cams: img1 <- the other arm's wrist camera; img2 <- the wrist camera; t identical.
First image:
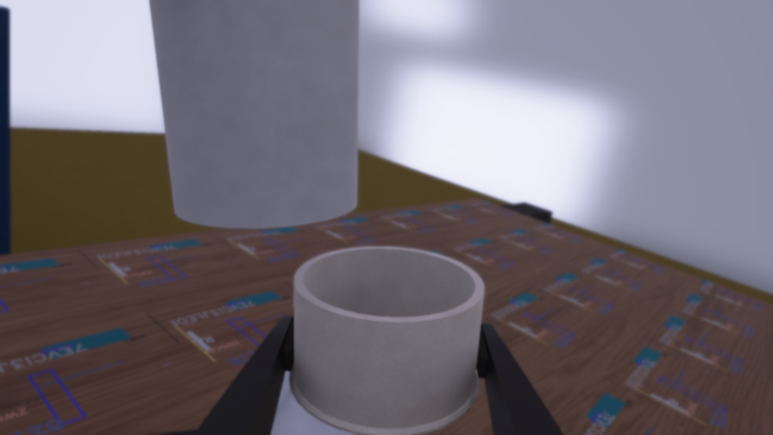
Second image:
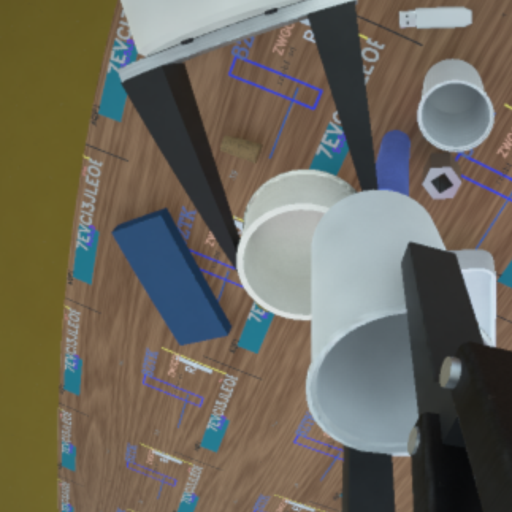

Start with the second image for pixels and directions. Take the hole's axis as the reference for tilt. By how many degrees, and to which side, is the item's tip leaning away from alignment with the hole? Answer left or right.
2 degrees, left

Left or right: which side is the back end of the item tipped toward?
Right

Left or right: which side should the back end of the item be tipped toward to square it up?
Left

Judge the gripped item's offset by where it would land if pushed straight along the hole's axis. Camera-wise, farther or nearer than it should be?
Nearer

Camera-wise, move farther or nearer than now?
Farther

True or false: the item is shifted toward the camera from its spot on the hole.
True

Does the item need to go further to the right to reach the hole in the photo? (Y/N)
N
